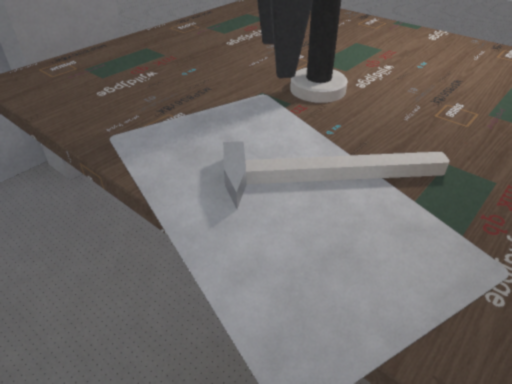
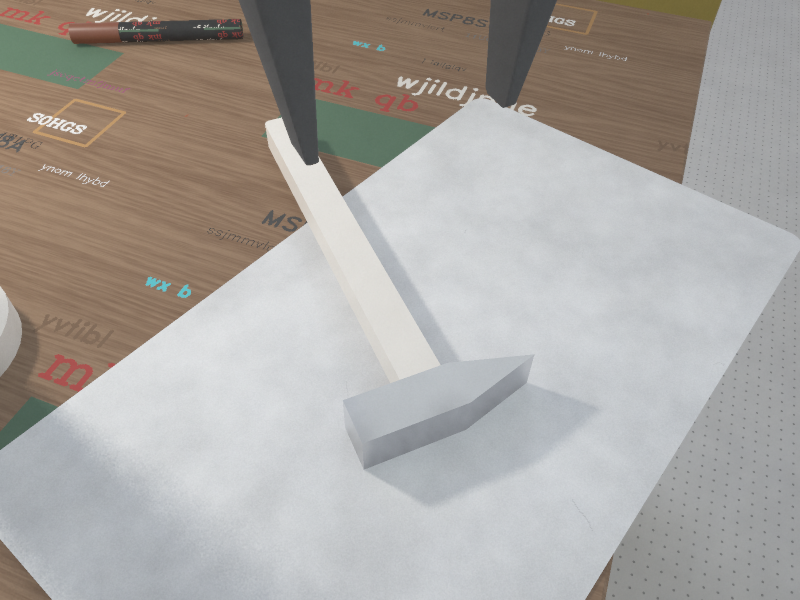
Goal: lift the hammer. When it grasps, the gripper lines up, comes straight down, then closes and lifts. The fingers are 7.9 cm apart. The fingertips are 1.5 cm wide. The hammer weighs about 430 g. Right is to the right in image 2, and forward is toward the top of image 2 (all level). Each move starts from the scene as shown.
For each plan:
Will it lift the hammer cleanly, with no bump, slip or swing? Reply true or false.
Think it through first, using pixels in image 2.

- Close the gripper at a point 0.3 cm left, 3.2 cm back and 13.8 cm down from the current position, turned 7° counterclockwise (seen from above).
Open fingertips: (327, 432) and (457, 359)
Their height above the table: 0.7 cm
Way in: clear.
The fingers overlap it by 1.8 cm from their tips.
Width at the pads: 5.6 cm
Once gripped, the pads press on it about 10° from head-on.
Weight: about 430 g
Center of mass: (412, 378), 1.4 cm horizontally from the middle of where it's gripped
The pads can hold that.
Answer: true

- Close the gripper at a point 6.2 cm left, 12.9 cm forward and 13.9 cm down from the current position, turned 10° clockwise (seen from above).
Open fingertips: (247, 200) and (365, 178)
Their height above the table: 0.5 cm
Way in: clear.
The fingers overlap it by 1.4 cm from their tips.
Width at the pads: 2.3 cm
Once gripped, the pads press on it about 5° from head-on.
Weight: about 430 g
Center of mass: (412, 378), 16.8 cm horizontally from the middle of where it's gripped
That's more twist than the pads can resist.
Answer: false

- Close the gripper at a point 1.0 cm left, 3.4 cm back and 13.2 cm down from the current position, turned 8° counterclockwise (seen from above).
Open fingertips: (312, 432) and (444, 355)
Their height above the table: 1.2 cm
Way in: clear.
The fingers overlap it by 1.3 cm from their tips.
Width at the pads: 5.6 cm
Once gripped, the pads press on it about 10° from head-on.
Weight: about 430 g
Center of mass: (412, 378), 1.4 cm horizontally from the middle of where it's gripped
The pads can hold that.
Answer: true

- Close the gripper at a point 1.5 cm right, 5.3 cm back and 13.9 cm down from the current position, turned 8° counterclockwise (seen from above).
Open fingertips: (365, 477) and (495, 394)
Their height above the table: 0.5 cm
Way in: a finger hits the hammer at (509, 373).
Answer: false

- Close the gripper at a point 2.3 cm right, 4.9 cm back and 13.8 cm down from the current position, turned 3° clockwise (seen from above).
Open fingertips: (375, 455) and (518, 397)
Their height above the table: 0.6 cm
Way in: a finger hits the hammer at (367, 425).
Answer: false

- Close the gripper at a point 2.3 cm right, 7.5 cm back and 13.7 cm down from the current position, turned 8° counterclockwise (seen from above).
Open fingertips: (381, 520) and (515, 430)
Their height above the table: 0.7 cm
Way in: clear.
Between the pads: nothing. They close 0.9 cm to the side of it.
Answer: false

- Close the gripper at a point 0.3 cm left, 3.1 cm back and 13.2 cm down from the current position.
Open fingertips: (323, 417) and (464, 357)
Their height above the table: 1.2 cm
Way in: clear.
The fingers overlap it by 1.3 cm from their tips.
Width at the pads: 5.4 cm
Once gripped, the pads press on it about 5° from head-on.
Weight: about 430 g
Center of mass: (412, 378), 1.0 cm horizontally from the middle of where it's gripped
The pads can hold that.
Answer: true
